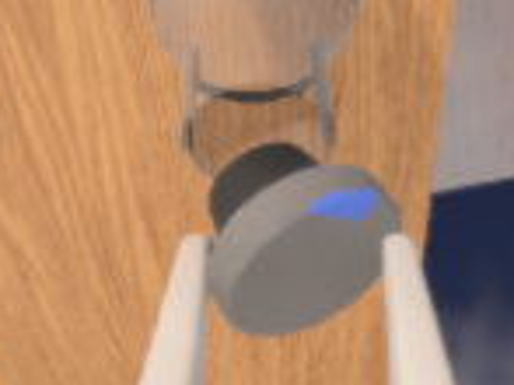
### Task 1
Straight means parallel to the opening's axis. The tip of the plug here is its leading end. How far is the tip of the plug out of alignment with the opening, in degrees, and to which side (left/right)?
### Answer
25 degrees, left
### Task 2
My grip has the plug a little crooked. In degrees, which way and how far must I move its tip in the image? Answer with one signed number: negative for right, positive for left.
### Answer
-25°
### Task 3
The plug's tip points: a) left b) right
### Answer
a
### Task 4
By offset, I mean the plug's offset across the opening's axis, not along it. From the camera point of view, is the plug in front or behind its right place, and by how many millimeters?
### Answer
Behind, 7.5 mm
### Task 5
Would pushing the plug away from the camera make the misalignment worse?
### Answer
Yes
